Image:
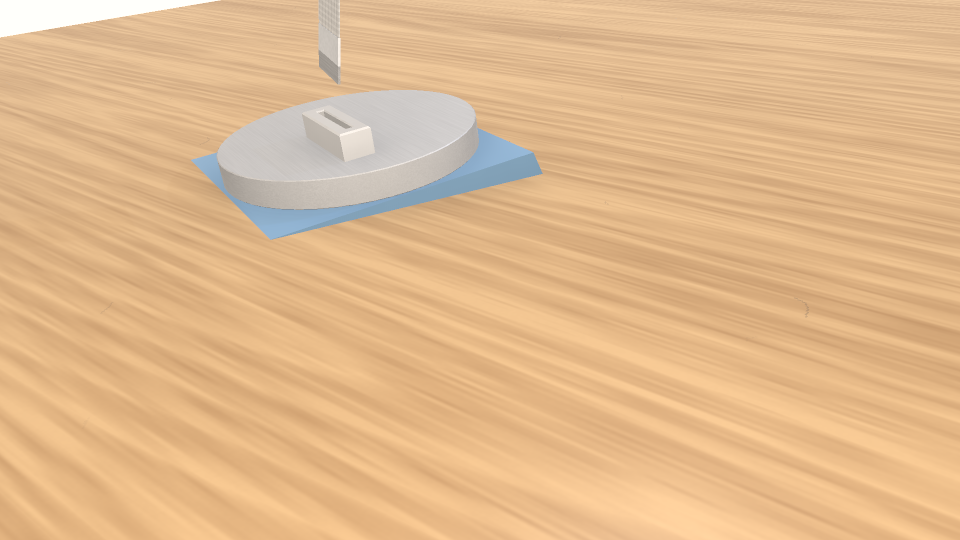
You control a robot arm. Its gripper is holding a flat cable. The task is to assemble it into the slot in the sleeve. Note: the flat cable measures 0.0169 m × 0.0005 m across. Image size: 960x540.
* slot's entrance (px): [334, 118]
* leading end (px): [329, 75]
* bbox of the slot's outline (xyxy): [317, 110, 352, 128]
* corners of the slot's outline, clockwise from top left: [317, 111], [323, 110], [352, 126], [346, 128]
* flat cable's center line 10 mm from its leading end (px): [328, 30]
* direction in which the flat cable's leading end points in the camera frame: [-0.07, 0.90, 0.43]
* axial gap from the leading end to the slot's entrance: 10.8 mm
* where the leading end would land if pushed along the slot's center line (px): [338, 120]
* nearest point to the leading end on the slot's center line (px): [325, 73]
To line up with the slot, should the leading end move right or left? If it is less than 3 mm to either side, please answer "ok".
ok
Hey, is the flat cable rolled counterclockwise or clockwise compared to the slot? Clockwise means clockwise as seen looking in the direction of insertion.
clockwise
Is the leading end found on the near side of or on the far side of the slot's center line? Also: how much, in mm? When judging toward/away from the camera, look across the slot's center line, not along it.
2.1 mm to the near side
